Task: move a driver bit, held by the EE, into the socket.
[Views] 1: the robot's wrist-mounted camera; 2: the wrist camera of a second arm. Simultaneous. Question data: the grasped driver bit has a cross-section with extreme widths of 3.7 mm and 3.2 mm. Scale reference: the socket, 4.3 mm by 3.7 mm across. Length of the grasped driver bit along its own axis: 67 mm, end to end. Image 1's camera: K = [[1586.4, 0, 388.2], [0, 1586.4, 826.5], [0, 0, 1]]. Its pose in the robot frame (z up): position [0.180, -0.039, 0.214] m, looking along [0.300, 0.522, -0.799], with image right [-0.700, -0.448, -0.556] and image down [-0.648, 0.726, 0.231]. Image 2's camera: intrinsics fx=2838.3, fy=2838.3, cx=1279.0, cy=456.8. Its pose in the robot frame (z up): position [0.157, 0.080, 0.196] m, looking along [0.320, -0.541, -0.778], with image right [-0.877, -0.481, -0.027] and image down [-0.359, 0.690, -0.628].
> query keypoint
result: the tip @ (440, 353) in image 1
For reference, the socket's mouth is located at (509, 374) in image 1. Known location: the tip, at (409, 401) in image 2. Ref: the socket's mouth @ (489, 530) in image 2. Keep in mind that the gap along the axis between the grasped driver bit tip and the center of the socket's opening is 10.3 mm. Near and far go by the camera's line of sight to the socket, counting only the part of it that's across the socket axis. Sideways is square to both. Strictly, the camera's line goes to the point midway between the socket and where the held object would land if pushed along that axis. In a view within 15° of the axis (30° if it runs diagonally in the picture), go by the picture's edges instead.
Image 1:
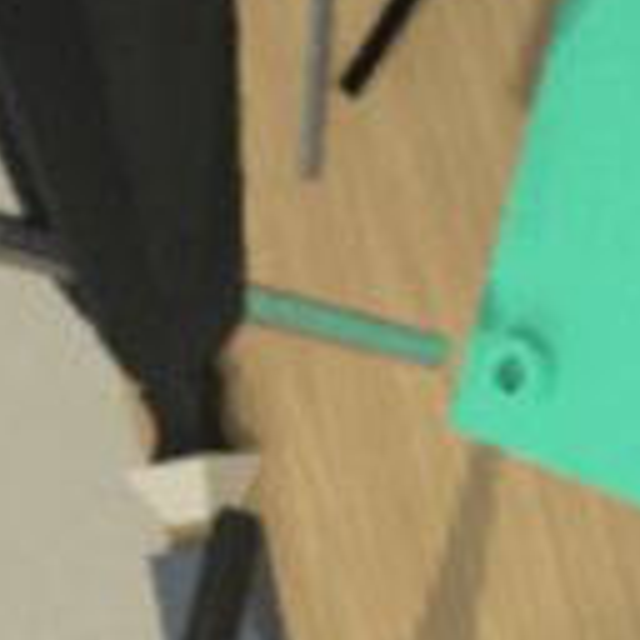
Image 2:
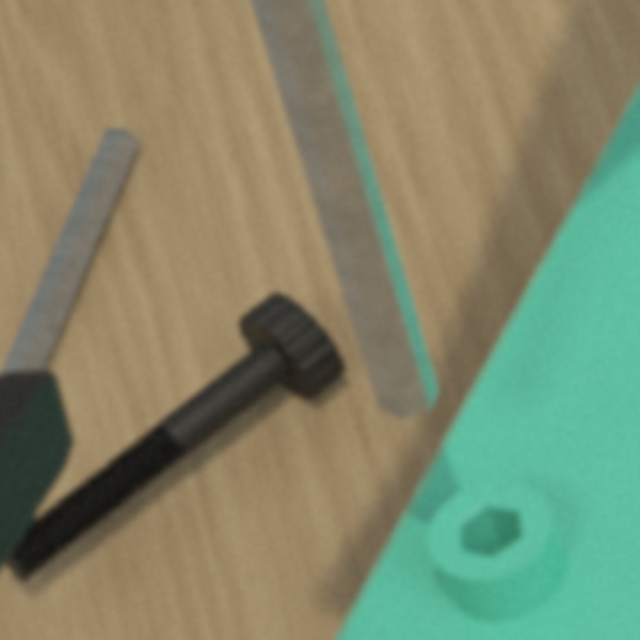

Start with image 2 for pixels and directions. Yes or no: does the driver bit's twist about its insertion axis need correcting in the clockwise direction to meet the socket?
No
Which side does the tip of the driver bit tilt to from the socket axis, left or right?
left
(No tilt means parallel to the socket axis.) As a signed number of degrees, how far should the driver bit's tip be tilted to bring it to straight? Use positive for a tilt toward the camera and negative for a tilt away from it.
-5.8°
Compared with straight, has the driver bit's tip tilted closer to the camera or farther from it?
Closer to the camera.
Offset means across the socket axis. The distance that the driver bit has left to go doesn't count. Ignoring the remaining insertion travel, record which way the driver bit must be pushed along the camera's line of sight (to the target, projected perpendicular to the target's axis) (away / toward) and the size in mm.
Toward, 2.9 mm
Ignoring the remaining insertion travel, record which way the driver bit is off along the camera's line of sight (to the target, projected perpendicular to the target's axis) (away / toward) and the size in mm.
Away, 2.9 mm
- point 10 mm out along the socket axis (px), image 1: (462, 374)
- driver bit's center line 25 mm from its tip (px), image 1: (304, 317)
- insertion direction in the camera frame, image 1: [0.56, -0.23, 0.80]
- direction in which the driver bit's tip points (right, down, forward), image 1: [0.53, -0.12, 0.84]
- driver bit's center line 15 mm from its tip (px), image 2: (351, 208)
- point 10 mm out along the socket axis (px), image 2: (449, 428)
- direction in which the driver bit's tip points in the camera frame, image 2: [0.01, 0.72, 0.70]
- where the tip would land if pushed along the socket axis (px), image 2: (452, 506)
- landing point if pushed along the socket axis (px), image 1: (489, 354)
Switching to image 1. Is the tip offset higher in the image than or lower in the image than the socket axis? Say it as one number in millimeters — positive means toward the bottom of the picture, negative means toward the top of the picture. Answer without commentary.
-2.1
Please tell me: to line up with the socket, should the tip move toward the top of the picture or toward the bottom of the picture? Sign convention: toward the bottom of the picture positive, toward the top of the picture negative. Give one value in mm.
2.1
